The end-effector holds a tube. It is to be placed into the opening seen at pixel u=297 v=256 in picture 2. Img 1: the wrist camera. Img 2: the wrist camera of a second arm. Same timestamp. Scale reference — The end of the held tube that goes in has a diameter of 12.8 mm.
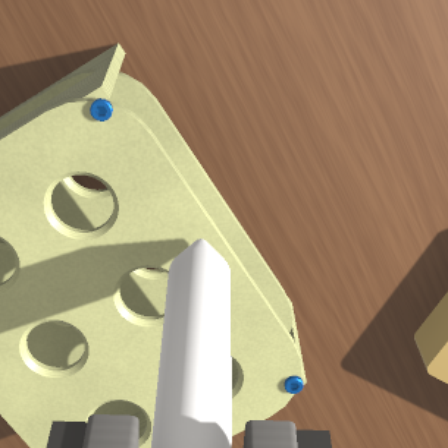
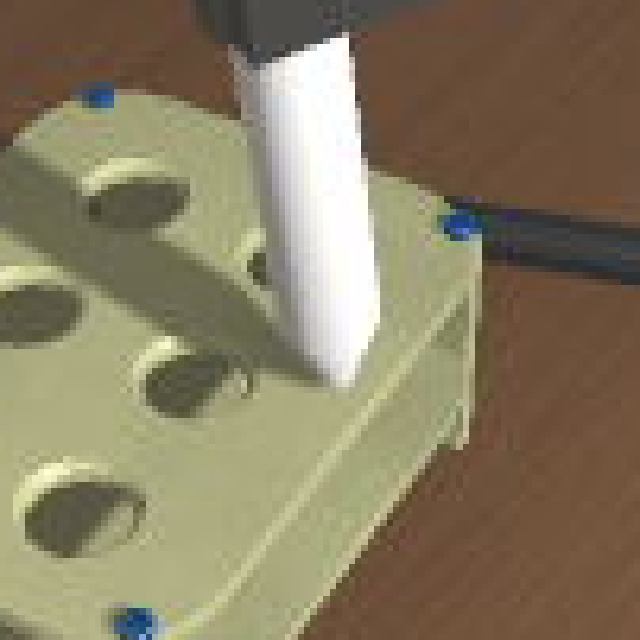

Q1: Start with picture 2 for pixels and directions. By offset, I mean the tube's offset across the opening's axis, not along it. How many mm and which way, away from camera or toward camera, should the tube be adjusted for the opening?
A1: 26.5 mm away from the camera.
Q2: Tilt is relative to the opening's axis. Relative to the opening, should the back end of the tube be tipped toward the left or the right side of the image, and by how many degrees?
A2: Toward the right side, 6 degrees
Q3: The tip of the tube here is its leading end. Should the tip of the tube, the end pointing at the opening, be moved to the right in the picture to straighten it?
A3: No
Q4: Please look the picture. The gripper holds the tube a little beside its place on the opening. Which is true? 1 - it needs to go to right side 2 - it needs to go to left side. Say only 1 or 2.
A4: 2
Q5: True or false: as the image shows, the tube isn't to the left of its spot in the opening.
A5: True
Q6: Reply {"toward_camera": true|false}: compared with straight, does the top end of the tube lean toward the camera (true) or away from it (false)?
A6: {"toward_camera": true}
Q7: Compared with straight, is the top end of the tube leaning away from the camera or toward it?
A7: Toward
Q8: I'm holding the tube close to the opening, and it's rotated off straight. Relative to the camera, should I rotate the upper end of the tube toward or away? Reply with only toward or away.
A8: away
